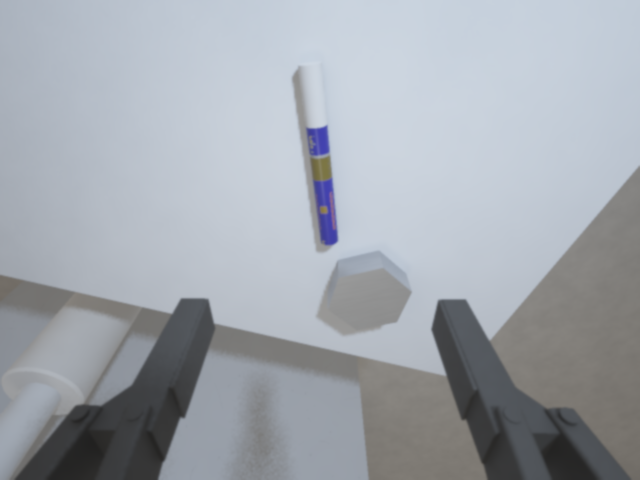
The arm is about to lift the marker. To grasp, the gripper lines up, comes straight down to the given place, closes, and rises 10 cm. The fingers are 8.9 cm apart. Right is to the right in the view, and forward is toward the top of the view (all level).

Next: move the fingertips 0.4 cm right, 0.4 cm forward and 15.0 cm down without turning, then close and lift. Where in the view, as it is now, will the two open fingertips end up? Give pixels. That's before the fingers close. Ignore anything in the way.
(269, 166) and (388, 166)

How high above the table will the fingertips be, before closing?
1.5 cm

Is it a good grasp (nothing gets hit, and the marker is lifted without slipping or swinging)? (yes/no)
no

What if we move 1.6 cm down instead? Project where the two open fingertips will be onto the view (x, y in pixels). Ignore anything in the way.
(222, 287) and (425, 288)

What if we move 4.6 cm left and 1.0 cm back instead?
(106, 330) and (319, 330)

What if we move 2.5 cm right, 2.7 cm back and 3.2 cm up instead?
(270, 431) and (513, 432)

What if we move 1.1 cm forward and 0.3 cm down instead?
(210, 288) and (436, 288)

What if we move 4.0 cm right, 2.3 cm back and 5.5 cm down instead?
(315, 273) and (473, 274)

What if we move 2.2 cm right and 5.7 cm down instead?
(281, 237) and (447, 237)

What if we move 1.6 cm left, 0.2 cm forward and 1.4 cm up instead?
(157, 335) and (399, 336)

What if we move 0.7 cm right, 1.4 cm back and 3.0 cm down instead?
(246, 290) and (427, 290)
